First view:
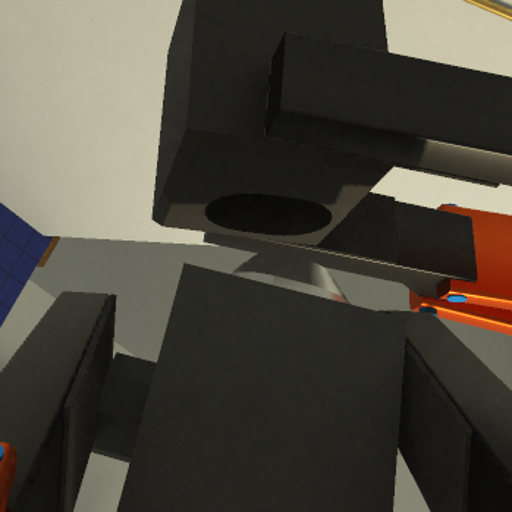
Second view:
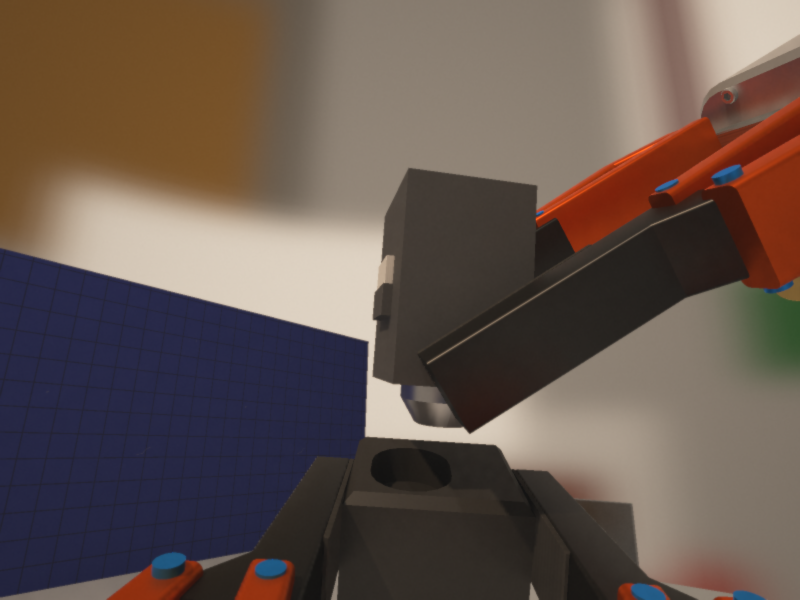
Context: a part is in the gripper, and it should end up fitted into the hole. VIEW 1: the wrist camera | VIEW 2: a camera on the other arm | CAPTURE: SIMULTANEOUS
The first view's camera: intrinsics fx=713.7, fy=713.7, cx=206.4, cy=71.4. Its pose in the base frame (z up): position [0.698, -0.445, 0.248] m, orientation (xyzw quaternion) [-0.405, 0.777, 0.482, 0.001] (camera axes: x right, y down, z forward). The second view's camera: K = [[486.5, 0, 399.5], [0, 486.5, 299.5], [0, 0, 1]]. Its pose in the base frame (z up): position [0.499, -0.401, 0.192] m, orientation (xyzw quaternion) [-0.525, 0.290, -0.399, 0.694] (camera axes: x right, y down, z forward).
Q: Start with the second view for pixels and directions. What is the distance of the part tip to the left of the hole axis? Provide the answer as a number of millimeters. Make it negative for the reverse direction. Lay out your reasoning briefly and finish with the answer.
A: Leading end at (438, 423), hole at (411, 467)
Gap along the axis ≈ 12.8 mm
Pushed straight in, it lands at (434, 473)
Its miss has a component of 24.1 px to the right
Scale that way ≈ 3.98 px/mm
Offset = 24.1 / 3.98 = 6.1 mm
Answer: -6.1
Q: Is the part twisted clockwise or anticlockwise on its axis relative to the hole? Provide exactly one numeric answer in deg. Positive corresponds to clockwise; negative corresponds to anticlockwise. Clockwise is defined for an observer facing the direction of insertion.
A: -10
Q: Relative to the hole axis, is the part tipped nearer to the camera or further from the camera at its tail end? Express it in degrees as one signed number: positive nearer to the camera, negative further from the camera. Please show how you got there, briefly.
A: If it were straight, the part would be seen about 72° from end-on
It's seen about 83° from end-on
Its tail end leans 83 - 72 = 11° further from the camera, so its leading end points nearer to the camera
Answer: -11
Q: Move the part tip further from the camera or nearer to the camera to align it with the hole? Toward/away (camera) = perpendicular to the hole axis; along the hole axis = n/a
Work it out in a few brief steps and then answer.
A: The second view: leading end at (438, 423), hole at (411, 467)
The first view: leading end at (291, 268), hole at (268, 215)
Let g be the gap along the axis, d the offset away from the second view's camera, and s the offset to the right in the second view
s ≈ 6.0 mm
In the second view it looks 10.7 mm out along the axis: 0.92 g + 0.39 d - 0.01 s = 10.7
In the first view it looks 4.4 mm across the axis (right is positive): -0.94 d + 0.33 s = 4.4
Solving: g = 12.8 mm, d = -2.6 mm
Answer: Further
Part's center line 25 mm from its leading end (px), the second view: (444, 322)
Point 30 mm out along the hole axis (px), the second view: (418, 351)
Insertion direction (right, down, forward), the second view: [-0.06, 1.00, 0.07]
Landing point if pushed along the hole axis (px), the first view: (289, 206)
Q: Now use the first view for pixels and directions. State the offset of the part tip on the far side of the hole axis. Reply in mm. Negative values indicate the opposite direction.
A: -4.8
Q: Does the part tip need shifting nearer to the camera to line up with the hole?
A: No
